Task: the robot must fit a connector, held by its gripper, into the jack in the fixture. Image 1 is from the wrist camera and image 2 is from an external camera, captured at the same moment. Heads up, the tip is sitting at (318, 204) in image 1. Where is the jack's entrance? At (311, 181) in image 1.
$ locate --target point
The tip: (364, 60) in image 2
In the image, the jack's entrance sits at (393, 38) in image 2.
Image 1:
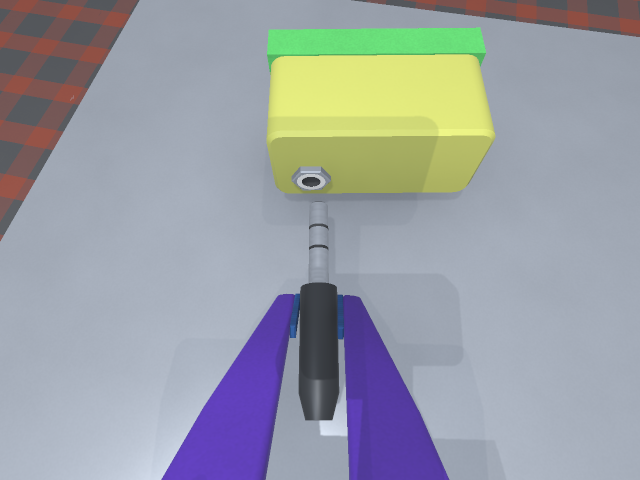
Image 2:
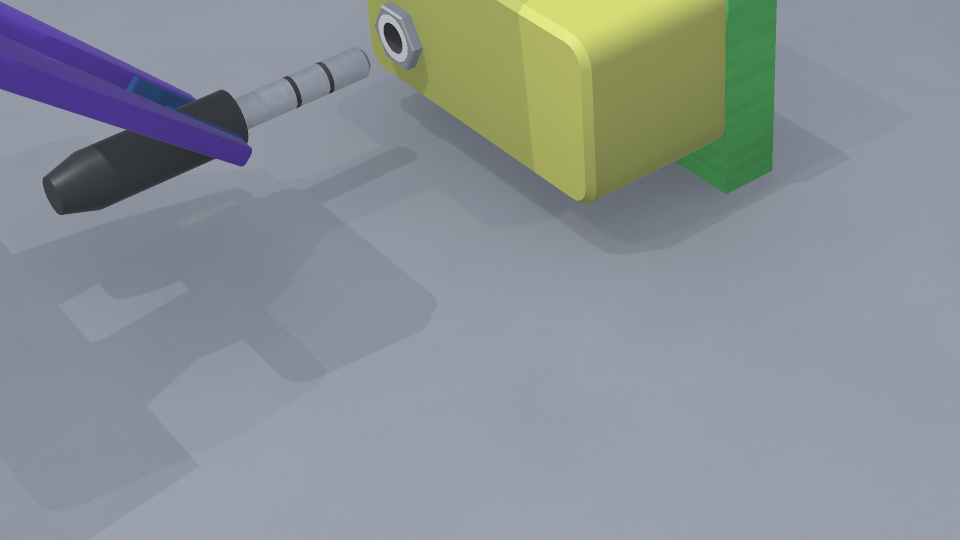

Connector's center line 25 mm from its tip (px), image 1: (318, 273)
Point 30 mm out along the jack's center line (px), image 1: (310, 261)
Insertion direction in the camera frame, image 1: [-0.01, -0.91, 0.42]
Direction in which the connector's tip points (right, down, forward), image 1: [-0.01, -0.91, 0.42]
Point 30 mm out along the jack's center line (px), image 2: (263, 94)
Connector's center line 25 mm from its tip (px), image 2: (254, 108)
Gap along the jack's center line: 0.87 cm
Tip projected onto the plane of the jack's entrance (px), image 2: (400, 44)
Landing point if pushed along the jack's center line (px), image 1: (318, 182)
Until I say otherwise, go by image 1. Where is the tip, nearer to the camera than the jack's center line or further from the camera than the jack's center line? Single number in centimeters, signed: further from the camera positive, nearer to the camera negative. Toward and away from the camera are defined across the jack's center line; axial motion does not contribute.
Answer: 0.03
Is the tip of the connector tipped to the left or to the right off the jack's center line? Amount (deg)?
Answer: 0.0°
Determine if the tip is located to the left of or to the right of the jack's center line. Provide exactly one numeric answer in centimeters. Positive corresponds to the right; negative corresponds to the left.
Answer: 0.26
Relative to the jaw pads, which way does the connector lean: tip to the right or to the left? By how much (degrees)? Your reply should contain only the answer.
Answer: 1.9° left
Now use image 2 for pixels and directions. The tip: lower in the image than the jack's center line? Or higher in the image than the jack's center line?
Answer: Lower
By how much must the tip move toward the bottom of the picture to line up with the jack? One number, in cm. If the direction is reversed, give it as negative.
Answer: -0.18
